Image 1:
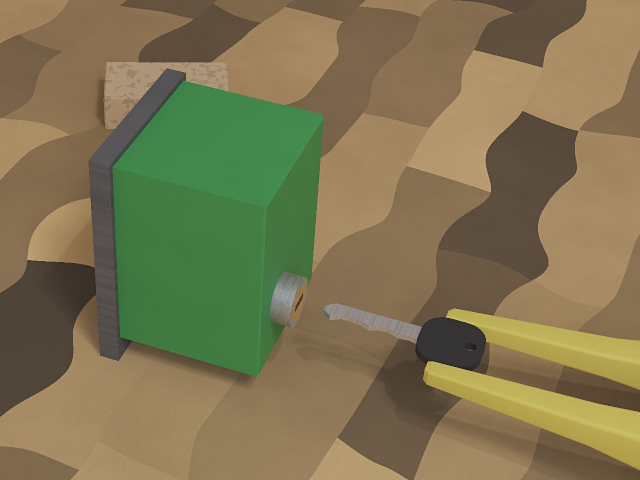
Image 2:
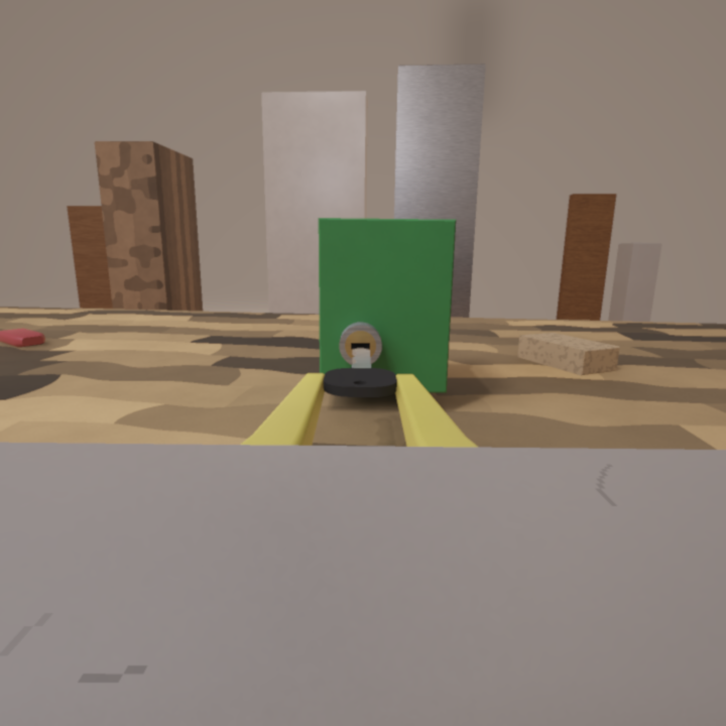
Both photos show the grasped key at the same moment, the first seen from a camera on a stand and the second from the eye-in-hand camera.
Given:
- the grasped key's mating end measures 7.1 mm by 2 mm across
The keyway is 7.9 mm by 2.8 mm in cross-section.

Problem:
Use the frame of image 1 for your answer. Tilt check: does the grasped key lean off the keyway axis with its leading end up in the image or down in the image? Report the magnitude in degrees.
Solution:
0°
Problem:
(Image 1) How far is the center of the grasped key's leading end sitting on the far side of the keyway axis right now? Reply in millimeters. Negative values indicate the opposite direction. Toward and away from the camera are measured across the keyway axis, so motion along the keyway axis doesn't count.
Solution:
0.1
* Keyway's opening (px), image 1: [298, 302]
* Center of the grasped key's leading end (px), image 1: [324, 309]
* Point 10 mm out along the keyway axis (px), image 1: [326, 310]
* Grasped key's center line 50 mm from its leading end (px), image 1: [465, 348]
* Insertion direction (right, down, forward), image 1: [-0.94, -0.25, 0.22]
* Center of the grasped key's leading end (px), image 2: [360, 350]
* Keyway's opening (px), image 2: [360, 346]
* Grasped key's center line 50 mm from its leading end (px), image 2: [360, 386]
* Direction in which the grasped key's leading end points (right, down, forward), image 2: [0.00, -0.23, 0.97]
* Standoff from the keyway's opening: 9.3 mm
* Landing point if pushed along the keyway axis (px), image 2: [360, 346]
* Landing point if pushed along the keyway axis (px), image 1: [298, 302]
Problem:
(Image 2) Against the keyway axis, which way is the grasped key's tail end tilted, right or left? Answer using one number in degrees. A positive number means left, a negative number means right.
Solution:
0
